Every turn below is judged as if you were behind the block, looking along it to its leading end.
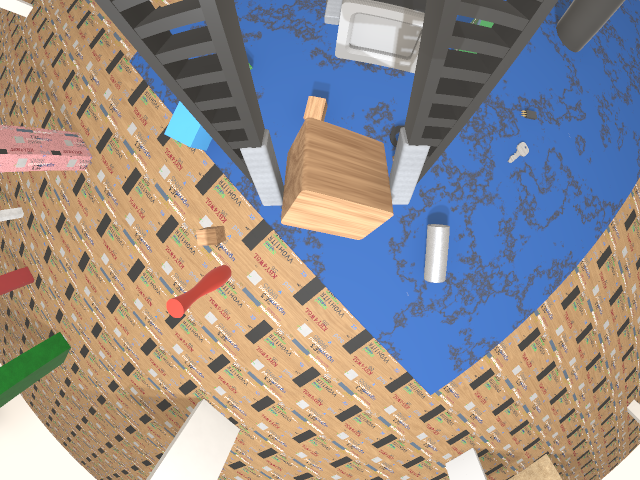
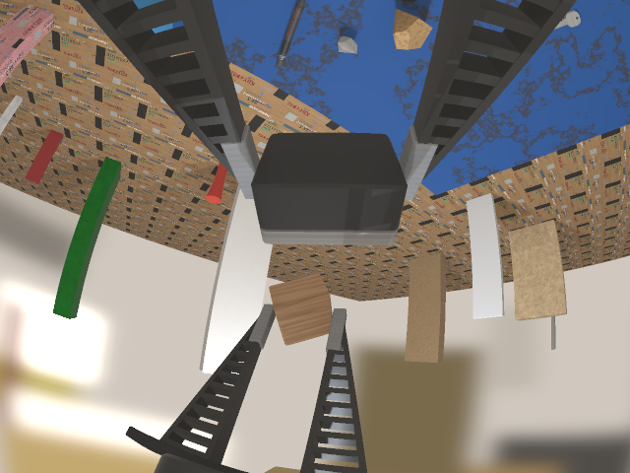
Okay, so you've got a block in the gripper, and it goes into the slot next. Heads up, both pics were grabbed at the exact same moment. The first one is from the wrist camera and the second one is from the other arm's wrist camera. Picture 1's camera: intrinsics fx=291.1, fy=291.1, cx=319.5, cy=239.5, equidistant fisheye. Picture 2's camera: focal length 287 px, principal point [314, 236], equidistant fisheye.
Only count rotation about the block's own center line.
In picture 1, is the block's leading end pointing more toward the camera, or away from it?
Away

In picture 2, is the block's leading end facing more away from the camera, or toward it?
Toward

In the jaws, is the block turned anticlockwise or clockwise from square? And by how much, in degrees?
Clockwise, 26.5°

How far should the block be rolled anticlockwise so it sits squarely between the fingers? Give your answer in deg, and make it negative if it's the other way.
26.5
